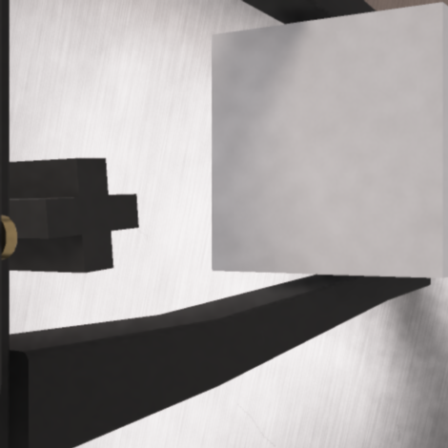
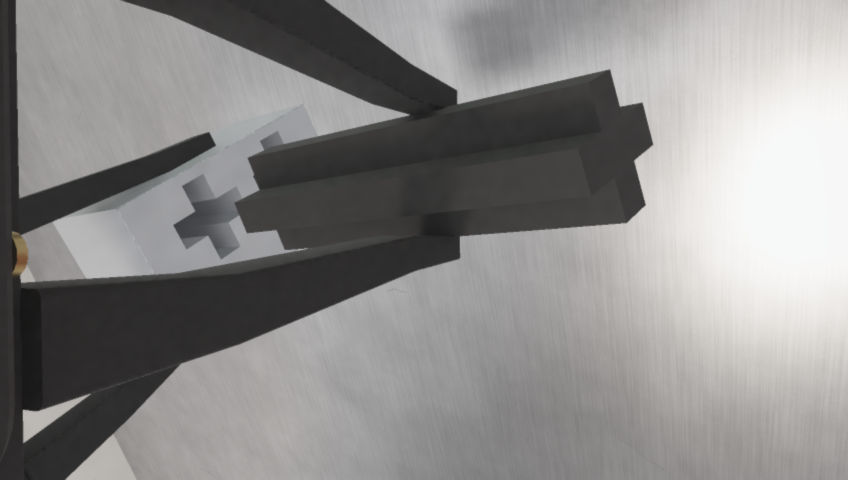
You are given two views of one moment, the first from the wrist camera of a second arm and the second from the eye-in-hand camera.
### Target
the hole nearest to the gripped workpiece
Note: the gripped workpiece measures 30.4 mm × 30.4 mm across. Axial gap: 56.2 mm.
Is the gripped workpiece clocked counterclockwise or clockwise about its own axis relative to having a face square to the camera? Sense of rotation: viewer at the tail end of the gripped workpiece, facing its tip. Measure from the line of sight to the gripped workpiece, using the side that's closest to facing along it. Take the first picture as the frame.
Clockwise

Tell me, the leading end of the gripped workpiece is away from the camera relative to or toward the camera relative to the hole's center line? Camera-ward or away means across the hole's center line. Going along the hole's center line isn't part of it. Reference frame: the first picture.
Toward

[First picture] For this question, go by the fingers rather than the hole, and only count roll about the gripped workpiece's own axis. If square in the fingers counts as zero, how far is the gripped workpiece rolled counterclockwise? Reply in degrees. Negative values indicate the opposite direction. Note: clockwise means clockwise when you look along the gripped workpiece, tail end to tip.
23.7

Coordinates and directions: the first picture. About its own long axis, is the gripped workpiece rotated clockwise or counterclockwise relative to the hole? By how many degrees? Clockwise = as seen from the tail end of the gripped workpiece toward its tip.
Clockwise, 5.1 degrees

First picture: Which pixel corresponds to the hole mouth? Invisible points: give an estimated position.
(292, 186)

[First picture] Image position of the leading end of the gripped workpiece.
(95, 214)

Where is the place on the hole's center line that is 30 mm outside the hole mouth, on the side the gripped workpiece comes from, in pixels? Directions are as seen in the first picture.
(197, 188)

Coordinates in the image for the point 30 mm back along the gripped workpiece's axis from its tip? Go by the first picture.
(19, 215)

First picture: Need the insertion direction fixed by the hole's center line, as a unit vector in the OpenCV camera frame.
[0.90, 0.00, -0.43]

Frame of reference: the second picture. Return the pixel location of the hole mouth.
(212, 217)

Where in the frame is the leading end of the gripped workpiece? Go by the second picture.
(278, 198)

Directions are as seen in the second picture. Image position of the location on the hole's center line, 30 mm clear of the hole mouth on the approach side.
(260, 210)

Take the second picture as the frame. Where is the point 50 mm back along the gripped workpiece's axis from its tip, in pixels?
(393, 181)

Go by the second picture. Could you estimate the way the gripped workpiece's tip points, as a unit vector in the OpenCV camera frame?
[-0.73, 0.06, 0.68]

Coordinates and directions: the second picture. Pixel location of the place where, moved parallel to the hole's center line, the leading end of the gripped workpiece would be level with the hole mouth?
(182, 213)

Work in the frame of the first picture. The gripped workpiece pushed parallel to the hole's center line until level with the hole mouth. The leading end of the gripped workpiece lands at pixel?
(268, 212)
